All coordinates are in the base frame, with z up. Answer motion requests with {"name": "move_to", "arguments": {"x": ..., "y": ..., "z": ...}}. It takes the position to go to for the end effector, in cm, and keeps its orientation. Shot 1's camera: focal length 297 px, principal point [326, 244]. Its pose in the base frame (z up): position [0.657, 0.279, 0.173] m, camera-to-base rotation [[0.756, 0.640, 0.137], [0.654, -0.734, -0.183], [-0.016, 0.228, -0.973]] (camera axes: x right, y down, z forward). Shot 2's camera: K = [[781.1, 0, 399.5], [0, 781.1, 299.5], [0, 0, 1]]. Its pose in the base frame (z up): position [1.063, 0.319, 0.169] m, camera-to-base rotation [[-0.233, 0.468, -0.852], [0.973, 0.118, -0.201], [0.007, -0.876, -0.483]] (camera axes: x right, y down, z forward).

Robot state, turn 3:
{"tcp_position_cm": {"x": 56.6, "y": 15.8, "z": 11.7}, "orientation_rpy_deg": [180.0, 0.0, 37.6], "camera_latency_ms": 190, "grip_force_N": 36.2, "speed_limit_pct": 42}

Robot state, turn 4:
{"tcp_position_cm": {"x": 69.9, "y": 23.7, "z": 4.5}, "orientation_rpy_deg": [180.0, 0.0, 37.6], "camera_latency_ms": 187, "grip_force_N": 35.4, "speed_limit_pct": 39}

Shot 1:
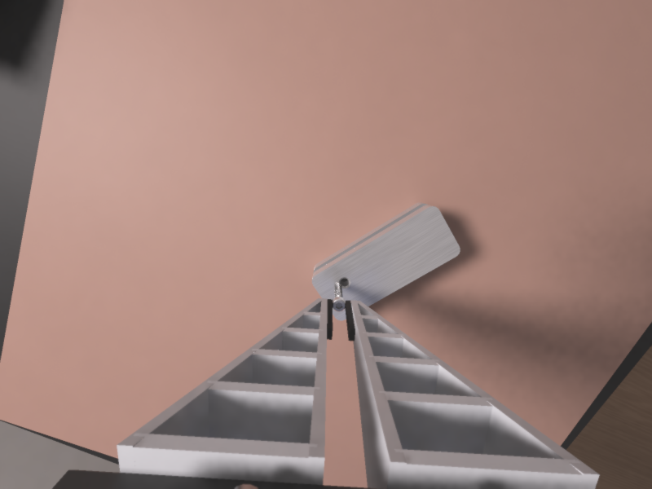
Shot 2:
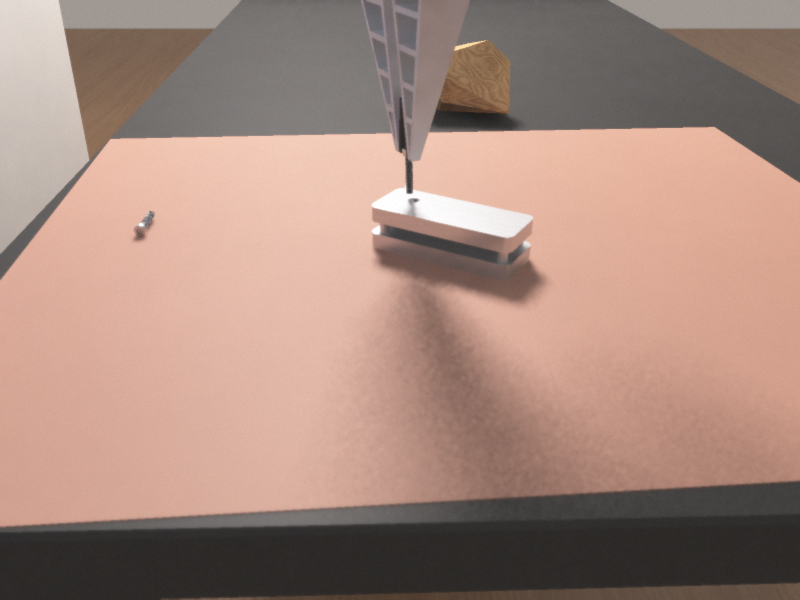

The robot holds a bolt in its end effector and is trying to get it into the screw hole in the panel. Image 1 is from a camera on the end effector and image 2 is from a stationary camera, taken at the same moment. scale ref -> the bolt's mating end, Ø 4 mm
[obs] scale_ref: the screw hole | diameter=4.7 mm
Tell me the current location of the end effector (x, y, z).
{"x": 69.9, "y": 23.7, "z": 4.5}

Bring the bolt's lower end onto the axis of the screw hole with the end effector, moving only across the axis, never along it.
{"name": "move_to", "arguments": {"x": 70.1, "y": 24.0, "z": 4.5}}

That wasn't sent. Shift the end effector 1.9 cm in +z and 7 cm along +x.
{"name": "move_to", "arguments": {"x": 76.9, "y": 23.7, "z": 6.4}}

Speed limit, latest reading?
39%
